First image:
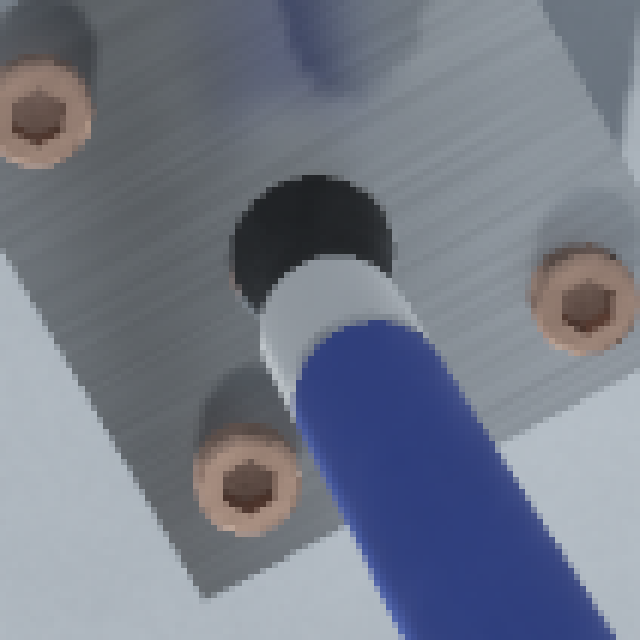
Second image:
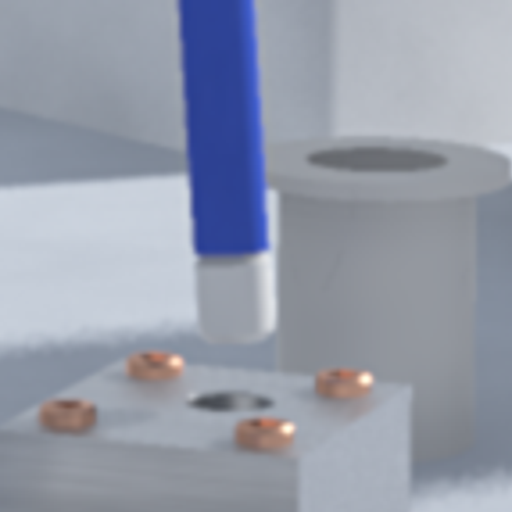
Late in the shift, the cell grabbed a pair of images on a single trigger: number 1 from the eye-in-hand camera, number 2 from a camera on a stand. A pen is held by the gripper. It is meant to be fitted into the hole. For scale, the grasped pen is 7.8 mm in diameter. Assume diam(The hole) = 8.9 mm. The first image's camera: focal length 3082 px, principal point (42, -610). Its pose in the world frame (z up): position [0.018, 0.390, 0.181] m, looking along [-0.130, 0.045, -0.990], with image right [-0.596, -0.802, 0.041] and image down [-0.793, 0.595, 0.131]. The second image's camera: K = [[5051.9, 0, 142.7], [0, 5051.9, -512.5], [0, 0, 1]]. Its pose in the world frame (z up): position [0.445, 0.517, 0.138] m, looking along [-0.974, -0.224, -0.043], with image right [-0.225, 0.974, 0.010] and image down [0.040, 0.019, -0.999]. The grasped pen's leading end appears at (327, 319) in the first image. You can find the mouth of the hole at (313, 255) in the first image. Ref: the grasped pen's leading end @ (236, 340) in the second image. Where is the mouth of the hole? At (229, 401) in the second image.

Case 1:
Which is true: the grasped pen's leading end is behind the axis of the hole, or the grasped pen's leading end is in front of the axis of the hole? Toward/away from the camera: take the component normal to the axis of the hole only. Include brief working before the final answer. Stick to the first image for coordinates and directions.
The first image: leading end at (327, 319), hole at (313, 255)
The second image: leading end at (236, 340), hole at (229, 401)
Let g be the gap along the axis, d the offset away from the first image's camera, and s the offset to the right in the first image
s ≈ -0.3 mm
In the first image it looks 3.2 mm out along the axis: 0.41 g + 0.91 d = 3.2
In the second image it looks 6.1 mm out along the axis: 0.98 g + 0.19 d + 0.11 s = 6.1
Solving: g = 6.1 mm, d = 0.8 mm
Answer: behind
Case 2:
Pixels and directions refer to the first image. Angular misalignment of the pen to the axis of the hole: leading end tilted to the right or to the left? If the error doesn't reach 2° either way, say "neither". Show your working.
Leading end at (327, 319)
20 mm back along its center line: (432, 505)
If it were straight, that would be at (386, 508)
The difference has a component of 44.9 px to the right
At about 21.97 px/mm, that's 44.9 / 21.97 = 2.0 mm
Its tail end leans asin(2.0 / 20) = 6° that way, so its leading end points to the left
Answer: left
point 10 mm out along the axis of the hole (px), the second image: (230, 303)
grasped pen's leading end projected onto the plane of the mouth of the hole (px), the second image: (236, 400)
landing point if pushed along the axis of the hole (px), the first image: (312, 270)
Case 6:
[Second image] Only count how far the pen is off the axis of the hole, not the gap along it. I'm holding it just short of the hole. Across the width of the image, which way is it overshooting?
To the right.
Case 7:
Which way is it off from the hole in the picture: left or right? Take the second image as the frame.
Right
